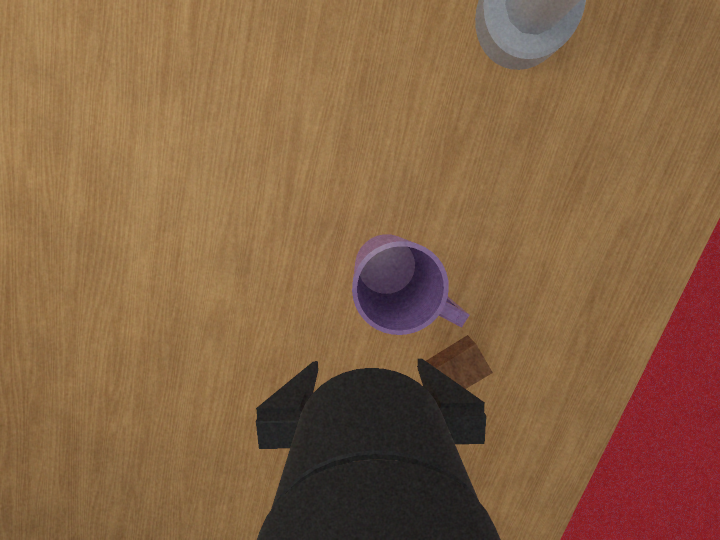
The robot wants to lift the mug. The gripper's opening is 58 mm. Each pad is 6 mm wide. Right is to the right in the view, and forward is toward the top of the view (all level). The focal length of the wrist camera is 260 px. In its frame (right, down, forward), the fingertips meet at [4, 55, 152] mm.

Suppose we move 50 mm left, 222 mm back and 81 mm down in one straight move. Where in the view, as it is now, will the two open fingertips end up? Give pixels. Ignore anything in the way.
[289, 518] and [344, 517]

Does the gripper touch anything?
No.
